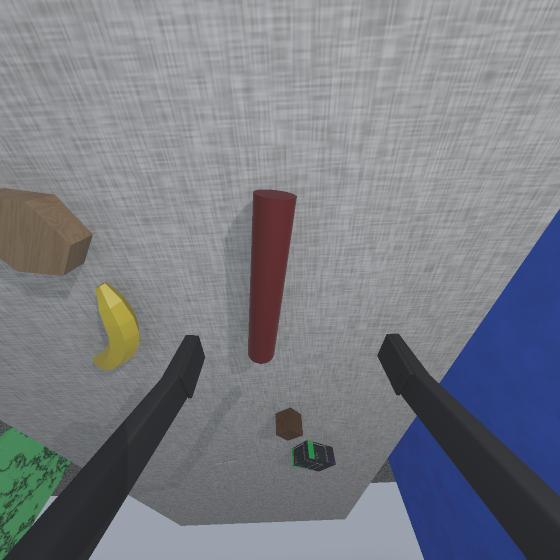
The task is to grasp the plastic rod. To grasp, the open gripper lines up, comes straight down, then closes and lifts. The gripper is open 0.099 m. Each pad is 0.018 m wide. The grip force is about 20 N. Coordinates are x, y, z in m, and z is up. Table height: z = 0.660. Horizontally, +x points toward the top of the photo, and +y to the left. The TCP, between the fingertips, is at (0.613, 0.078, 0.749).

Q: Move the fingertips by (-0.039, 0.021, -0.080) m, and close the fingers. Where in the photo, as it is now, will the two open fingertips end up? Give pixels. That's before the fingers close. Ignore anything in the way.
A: (213, 306) and (314, 305)

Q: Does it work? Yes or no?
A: Yes

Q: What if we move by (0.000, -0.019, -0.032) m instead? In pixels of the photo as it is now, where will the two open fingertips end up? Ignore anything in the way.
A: (244, 307) and (388, 307)

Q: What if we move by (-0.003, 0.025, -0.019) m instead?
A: (172, 324) and (328, 323)

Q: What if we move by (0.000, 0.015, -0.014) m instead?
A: (184, 327) and (347, 326)

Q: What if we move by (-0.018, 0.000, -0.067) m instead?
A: (229, 297) and (342, 296)
